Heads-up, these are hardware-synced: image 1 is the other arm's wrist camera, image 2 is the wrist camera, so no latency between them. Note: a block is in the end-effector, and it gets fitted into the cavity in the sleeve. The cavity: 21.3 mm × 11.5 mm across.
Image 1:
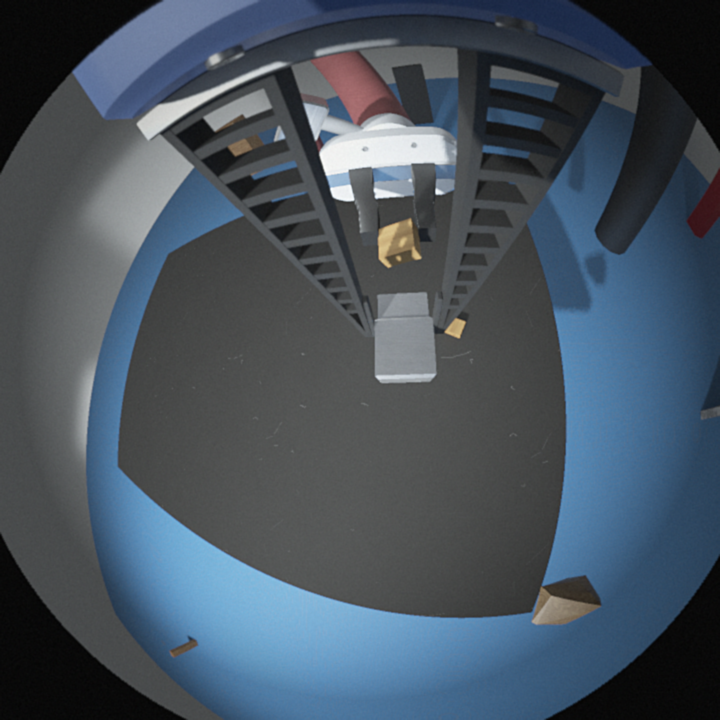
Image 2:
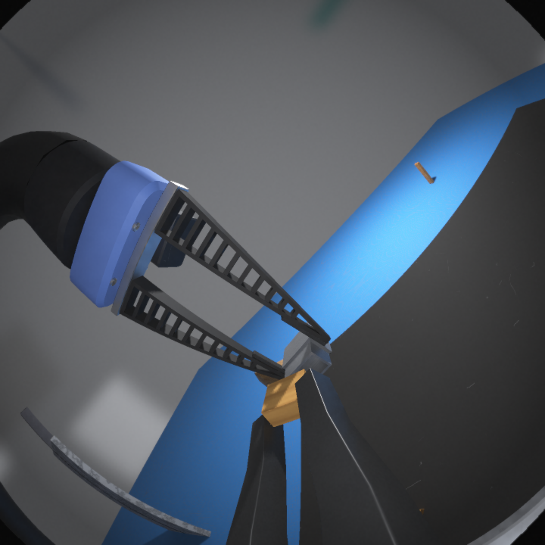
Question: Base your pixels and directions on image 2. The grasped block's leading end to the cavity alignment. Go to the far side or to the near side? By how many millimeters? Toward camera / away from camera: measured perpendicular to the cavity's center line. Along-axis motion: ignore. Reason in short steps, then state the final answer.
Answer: Image 2: leading end at (290, 384), cavity at (307, 373)
Image 1: leading end at (400, 258), cavity at (402, 299)
Let g be the gap along the axis, d the offset away from image 2's camera, and s the offset to the right in image 2
s ≈ -8.6 mm
In image 2 it looks 4.6 mm out along the axis: 0.56 g + 0.82 d + 0.05 s = 4.6
In image 1 it looks 21.1 mm out along the axis: 0.91 g - 0.27 d - 0.33 s = 21.1
Solving: g = 18.2 mm, d = -6.3 mm
Answer: 6.3 mm to the far side
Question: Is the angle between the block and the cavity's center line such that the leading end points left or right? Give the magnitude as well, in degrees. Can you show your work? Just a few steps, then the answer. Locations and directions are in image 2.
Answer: Leading end at (290, 384)
20 mm back along its center line: (288, 412)
If it were straight, that would be at (288, 413)
The difference has a component of 0.6 px left
At about 2.55 px/mm, that's 0.6 / 2.55 = 0.2 mm
Its rear end leans asin(0.2 / 20) = 1° that way, so its leading end points right
Answer: 1 degree right
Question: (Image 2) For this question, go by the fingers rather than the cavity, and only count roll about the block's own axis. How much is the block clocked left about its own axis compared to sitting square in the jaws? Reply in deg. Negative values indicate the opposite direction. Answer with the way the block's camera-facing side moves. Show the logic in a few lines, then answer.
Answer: Across its leading end, its midline runs from (273, 391) to (309, 376)
Square in the fingers, that would run from (278, 396) to (303, 370)
So it's rolled about 23° right
Answer: -23
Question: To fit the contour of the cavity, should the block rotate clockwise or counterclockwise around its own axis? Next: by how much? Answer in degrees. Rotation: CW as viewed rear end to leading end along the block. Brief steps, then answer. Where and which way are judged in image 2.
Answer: Across its leading end, its midline runs from (273, 391) to (309, 376)
Matched to the cavity, that would run from (278, 396) to (303, 370)
So it's rolled about 23° clockwise
Answer: 23 degrees counterclockwise
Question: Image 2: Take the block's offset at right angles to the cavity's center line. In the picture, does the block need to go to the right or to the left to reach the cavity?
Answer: It needs to go to the right.
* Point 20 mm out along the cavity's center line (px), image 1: (400, 267)
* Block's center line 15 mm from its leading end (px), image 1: (398, 236)
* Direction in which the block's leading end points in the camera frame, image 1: [0.00, 0.98, -0.21]
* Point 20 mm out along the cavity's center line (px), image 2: (309, 396)
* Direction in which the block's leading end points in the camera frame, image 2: [0.13, -0.15, 0.98]
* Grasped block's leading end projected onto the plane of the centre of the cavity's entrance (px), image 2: (291, 364)
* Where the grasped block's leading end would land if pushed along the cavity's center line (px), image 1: (402, 290)
